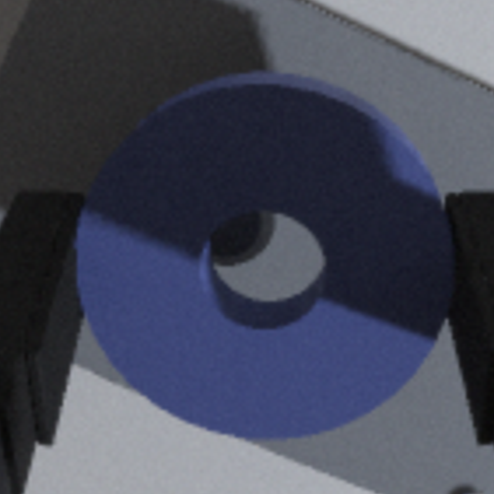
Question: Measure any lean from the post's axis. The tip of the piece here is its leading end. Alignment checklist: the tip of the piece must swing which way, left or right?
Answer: left
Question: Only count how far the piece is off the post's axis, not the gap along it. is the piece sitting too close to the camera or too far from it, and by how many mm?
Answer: too far from the camera, 2.1 mm
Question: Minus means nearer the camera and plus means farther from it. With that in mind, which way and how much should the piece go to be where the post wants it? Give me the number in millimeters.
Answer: -2.1 mm
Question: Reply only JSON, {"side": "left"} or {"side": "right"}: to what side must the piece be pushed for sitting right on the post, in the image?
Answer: {"side": "left"}
